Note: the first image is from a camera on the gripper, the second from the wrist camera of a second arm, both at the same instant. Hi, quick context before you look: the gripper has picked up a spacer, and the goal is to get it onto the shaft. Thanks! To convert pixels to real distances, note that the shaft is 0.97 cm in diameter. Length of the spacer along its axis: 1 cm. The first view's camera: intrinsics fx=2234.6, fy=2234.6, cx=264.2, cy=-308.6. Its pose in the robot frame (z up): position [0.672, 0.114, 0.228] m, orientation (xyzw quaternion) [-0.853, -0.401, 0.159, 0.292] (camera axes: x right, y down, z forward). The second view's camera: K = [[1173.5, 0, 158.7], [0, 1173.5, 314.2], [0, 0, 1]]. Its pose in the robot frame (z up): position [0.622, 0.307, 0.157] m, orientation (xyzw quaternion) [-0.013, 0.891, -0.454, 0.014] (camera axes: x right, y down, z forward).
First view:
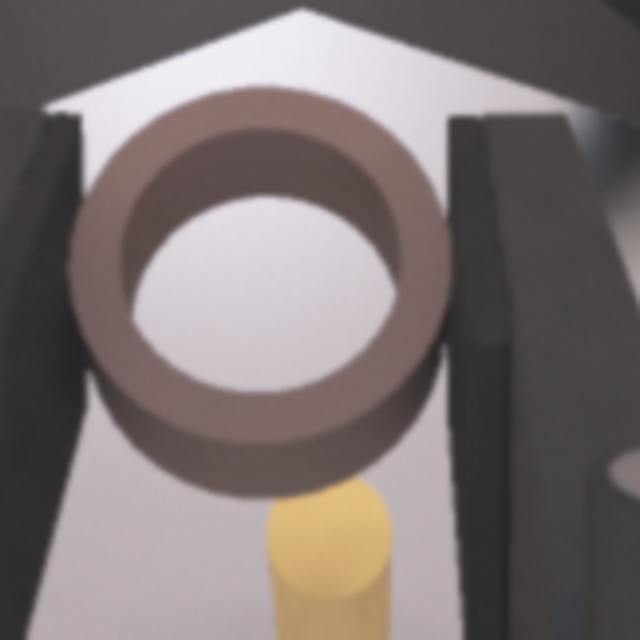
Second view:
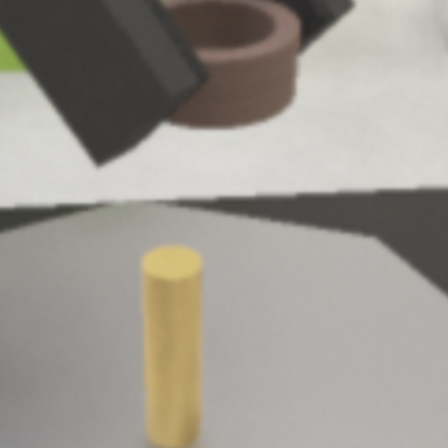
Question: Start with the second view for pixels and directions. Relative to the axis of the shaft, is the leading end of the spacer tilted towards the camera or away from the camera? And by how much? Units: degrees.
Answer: 0°
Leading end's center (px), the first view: [265, 320]
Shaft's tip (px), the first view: [329, 533]
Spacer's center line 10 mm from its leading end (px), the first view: [260, 257]
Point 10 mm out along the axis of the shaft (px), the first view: [326, 487]
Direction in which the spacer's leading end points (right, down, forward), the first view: [0.03, 0.63, 0.78]
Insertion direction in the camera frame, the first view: [0.04, 0.63, 0.78]
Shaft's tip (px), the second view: [172, 262]
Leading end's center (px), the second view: [211, 92]
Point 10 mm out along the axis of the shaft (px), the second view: [171, 208]
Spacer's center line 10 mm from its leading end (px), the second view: [212, 26]
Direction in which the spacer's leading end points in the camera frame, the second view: [0.01, 0.81, 0.59]
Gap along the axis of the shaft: 2.97 cm
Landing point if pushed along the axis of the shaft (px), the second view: [208, 262]
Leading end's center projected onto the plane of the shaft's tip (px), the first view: [279, 475]
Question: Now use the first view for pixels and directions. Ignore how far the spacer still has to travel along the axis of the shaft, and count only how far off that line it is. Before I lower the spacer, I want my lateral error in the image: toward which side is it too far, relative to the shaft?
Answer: The left.
